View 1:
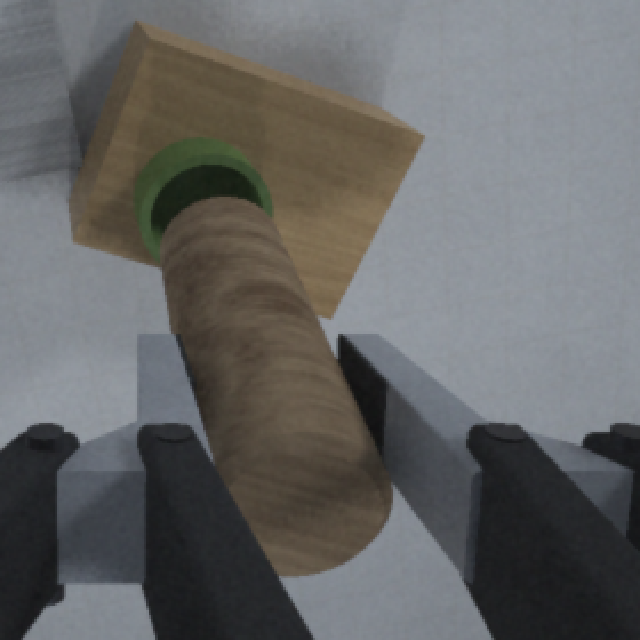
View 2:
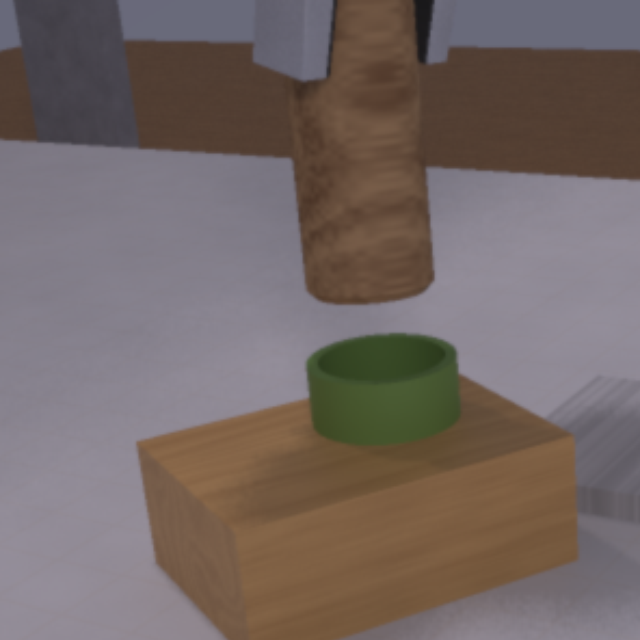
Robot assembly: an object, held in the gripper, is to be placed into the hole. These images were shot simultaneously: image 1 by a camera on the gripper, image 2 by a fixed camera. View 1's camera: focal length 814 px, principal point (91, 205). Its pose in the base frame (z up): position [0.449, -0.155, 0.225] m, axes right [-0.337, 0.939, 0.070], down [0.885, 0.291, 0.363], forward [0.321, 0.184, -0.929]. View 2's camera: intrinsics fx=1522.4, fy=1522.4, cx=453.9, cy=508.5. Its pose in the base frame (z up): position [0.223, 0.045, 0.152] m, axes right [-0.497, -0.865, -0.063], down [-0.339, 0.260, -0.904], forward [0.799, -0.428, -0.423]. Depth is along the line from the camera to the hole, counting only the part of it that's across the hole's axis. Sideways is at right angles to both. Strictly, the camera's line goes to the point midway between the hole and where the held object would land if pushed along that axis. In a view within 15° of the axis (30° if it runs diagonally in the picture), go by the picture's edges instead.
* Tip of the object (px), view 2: (371, 293)
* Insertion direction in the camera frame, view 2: [0.06, 0.90, 0.42]
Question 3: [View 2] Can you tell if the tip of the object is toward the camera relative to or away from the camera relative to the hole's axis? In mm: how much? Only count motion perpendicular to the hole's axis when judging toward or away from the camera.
Away, 1 mm
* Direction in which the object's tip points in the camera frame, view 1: [0.00, -0.43, 0.90]
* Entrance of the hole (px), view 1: (206, 218)
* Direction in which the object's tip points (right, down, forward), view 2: [0.07, 0.94, 0.33]
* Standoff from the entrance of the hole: 14 mm
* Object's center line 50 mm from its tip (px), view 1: (259, 385)
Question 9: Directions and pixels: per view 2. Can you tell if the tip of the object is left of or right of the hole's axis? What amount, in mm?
Left, 1 mm
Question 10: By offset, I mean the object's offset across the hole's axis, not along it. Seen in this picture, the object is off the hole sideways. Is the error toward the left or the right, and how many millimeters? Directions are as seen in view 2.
Toward the left, 1 mm
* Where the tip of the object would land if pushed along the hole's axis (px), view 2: (376, 356)
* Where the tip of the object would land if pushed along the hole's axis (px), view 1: (206, 223)
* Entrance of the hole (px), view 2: (381, 357)
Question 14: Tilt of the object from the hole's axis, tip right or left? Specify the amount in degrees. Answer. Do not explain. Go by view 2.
Right, 0.1°
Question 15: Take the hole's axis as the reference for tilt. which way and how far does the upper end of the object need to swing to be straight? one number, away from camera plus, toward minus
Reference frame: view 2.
-5.8°
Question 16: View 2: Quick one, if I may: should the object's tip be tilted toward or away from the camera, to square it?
Away
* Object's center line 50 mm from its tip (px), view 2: (349, 49)
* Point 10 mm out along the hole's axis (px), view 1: (215, 234)
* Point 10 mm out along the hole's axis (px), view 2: (377, 313)
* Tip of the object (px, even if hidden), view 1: (218, 247)
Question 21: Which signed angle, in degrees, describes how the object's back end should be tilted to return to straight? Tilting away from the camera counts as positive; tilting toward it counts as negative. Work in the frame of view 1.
-1.7°
